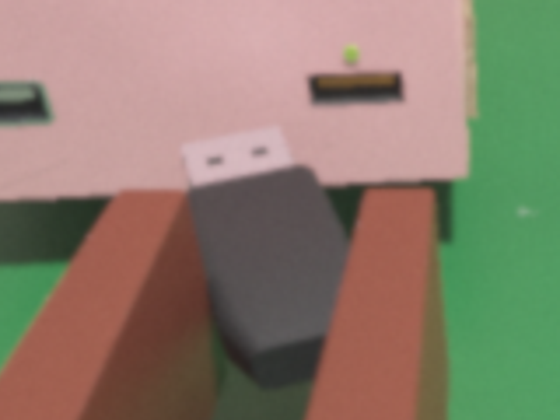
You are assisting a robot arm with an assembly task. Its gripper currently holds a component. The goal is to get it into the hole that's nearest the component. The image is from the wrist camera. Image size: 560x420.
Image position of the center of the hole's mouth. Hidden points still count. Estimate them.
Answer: x=356, y=89
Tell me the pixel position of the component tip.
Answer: x=232, y=150
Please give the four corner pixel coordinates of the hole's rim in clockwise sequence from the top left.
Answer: x=306, y=74, x=402, y=70, x=405, y=103, x=311, y=107
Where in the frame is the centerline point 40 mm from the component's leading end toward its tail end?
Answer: x=305, y=338
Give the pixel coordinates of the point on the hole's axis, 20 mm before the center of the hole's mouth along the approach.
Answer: x=346, y=169
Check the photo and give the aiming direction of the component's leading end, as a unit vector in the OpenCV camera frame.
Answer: [-0.39, -0.56, 0.73]
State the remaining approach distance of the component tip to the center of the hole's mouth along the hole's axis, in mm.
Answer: 10.3 mm
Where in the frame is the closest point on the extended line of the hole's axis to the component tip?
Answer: x=351, y=128
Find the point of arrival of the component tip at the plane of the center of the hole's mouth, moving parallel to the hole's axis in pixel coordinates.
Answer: x=242, y=109
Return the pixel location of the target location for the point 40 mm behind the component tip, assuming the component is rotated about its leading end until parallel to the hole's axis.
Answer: x=176, y=358
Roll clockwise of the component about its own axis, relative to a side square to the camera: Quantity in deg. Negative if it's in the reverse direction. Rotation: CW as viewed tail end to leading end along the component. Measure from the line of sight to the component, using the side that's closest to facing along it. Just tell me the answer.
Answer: +8.7
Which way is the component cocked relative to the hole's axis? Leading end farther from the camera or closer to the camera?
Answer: farther
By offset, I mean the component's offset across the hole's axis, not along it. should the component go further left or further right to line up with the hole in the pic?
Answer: further right
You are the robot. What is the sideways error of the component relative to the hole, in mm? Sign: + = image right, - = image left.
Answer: -13.5 mm
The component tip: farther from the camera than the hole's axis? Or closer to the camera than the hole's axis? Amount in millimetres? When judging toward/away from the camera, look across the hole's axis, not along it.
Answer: farther, 6.6 mm
